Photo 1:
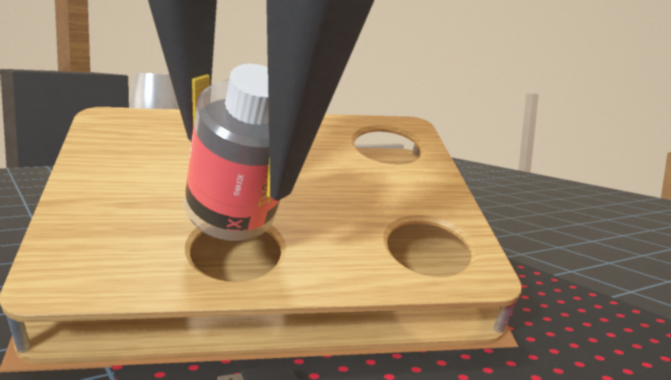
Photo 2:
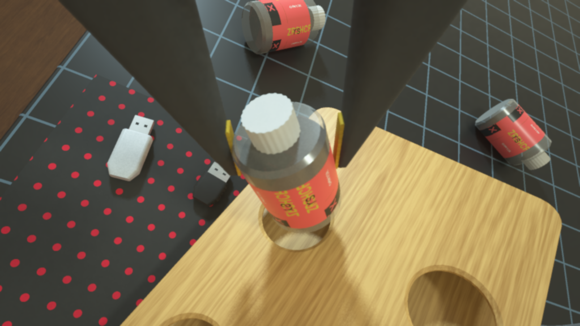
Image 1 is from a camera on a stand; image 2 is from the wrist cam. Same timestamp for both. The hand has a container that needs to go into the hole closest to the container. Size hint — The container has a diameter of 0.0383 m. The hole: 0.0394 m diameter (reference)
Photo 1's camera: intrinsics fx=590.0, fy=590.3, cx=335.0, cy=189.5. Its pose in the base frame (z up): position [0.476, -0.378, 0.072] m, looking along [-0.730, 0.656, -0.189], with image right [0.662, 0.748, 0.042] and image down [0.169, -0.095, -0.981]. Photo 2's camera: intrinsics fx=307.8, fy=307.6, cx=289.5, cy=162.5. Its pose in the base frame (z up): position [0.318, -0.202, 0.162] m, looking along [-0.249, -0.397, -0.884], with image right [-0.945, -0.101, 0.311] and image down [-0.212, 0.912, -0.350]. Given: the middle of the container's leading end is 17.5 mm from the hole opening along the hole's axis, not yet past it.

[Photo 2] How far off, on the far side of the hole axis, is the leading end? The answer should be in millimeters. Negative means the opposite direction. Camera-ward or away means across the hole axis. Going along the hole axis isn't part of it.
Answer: -0.2
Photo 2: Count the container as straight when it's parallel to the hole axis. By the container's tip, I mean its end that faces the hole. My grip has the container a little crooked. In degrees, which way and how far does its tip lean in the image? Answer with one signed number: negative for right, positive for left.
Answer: -12°
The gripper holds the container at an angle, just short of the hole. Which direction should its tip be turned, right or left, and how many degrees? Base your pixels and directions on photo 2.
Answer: Left, 12 degrees
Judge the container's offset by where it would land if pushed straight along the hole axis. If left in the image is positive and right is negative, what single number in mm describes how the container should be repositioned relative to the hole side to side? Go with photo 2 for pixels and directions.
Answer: +5.0 mm
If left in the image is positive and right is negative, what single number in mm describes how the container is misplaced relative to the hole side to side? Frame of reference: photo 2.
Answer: -5.0 mm
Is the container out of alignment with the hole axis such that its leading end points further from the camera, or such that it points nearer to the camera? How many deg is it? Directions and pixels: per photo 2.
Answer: Further, 1°
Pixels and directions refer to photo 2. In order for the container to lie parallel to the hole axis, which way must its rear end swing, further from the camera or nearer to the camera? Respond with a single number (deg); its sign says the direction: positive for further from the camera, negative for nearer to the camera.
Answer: 1
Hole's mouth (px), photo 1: [236, 246]
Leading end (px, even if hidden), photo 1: [230, 208]
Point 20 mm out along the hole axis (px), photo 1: [236, 209]
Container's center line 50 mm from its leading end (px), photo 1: [250, 116]
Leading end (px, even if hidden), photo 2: [305, 200]
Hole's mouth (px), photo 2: [296, 215]
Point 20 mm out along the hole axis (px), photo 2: [295, 197]
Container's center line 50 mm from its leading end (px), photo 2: [278, 140]
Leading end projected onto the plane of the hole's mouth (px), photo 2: [305, 215]
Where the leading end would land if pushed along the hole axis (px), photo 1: [229, 240]
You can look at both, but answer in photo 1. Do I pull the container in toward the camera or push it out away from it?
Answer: Pull it in toward the camera, 4.2 mm.
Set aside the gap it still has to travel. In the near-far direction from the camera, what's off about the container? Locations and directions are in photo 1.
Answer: It's too far from the camera.
